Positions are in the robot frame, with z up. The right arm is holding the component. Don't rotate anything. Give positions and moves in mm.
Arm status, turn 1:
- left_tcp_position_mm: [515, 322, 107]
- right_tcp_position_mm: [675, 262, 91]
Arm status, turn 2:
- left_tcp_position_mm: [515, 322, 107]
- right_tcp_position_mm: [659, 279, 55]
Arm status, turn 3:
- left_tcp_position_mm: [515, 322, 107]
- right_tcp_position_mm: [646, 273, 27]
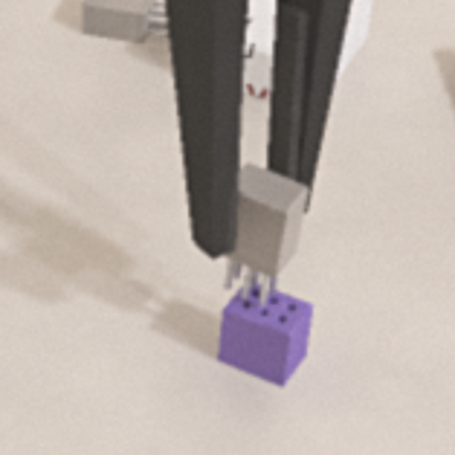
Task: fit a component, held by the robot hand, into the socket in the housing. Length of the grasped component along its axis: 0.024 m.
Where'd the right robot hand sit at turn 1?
[675, 262, 91]
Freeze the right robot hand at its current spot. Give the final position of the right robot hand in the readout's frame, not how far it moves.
[646, 273, 27]
